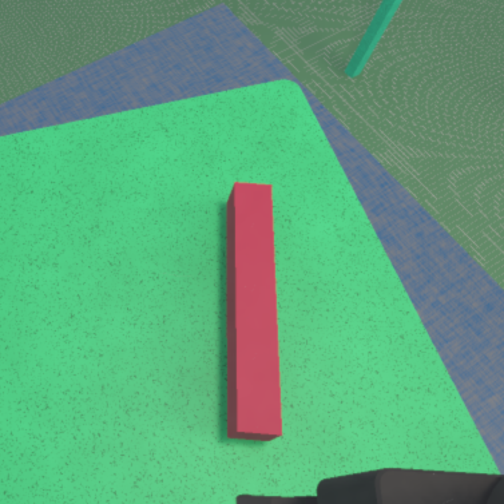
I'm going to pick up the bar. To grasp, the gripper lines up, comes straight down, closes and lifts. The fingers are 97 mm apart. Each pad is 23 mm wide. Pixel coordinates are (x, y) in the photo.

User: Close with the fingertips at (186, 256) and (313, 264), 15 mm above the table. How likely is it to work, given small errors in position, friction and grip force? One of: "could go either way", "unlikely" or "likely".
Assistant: likely
